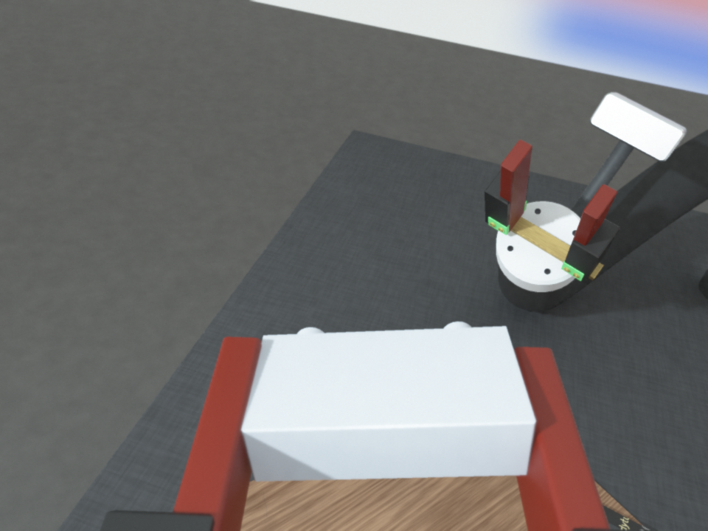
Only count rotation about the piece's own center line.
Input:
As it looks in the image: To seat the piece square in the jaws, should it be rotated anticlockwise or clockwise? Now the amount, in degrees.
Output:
5 degrees clockwise
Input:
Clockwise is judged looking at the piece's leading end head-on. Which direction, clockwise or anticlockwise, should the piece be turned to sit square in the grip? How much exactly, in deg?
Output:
5 degrees anticlockwise
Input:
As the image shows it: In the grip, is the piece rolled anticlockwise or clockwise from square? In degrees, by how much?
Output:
5 degrees anticlockwise
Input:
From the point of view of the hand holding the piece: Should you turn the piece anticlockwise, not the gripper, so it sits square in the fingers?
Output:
no
